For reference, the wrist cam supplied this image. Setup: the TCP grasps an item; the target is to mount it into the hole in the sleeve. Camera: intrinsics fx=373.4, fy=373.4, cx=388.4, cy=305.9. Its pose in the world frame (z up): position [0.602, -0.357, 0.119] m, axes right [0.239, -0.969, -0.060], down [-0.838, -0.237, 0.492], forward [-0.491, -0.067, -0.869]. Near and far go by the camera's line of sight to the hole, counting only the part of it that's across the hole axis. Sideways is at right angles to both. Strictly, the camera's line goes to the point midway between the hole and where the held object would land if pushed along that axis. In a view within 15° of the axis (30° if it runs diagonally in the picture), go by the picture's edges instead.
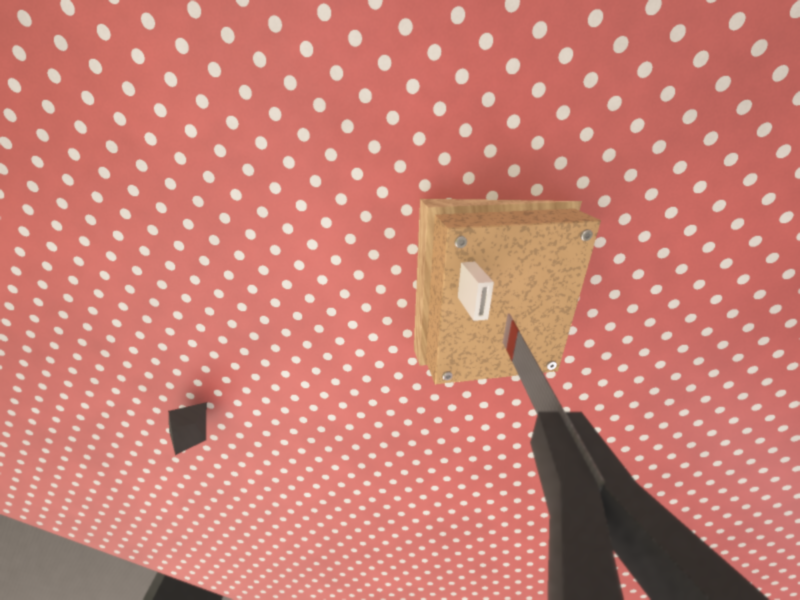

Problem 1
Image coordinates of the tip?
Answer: x=506, y=328

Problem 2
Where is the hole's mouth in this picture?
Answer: x=483, y=301

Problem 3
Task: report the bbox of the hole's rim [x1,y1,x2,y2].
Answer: [479, 287, 487, 315]

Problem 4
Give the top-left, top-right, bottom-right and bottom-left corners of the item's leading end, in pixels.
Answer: x=507, y=313, x=509, y=313, x=504, y=342, x=502, y=342

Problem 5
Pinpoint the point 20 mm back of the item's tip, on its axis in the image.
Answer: x=527, y=368

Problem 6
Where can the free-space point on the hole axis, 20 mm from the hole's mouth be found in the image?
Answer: x=506, y=331

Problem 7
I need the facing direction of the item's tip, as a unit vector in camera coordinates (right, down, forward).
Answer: [0.00, -0.48, 0.88]

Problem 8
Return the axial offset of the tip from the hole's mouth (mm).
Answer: 22.3

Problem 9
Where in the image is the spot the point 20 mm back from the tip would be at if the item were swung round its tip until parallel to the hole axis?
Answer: x=538, y=369

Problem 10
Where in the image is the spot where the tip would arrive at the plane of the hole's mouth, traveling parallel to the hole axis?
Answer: x=479, y=294

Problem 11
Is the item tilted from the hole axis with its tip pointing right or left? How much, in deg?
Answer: 6 deg right

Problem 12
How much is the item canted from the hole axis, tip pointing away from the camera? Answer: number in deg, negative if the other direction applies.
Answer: 6

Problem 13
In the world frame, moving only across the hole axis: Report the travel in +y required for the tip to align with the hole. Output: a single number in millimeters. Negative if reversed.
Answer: -2.4

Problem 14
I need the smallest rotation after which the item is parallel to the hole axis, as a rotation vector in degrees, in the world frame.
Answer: [9, 1, 0]

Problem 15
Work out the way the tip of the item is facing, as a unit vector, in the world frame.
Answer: [-0.03, 0.06, -1.00]

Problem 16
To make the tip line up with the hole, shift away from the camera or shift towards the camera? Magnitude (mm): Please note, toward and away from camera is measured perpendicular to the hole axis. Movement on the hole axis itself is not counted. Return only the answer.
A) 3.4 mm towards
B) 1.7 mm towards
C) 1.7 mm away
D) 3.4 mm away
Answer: D

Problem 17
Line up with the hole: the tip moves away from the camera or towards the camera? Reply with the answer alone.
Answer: away

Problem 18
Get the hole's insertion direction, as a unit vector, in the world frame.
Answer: [-0.05, 0.21, -0.98]
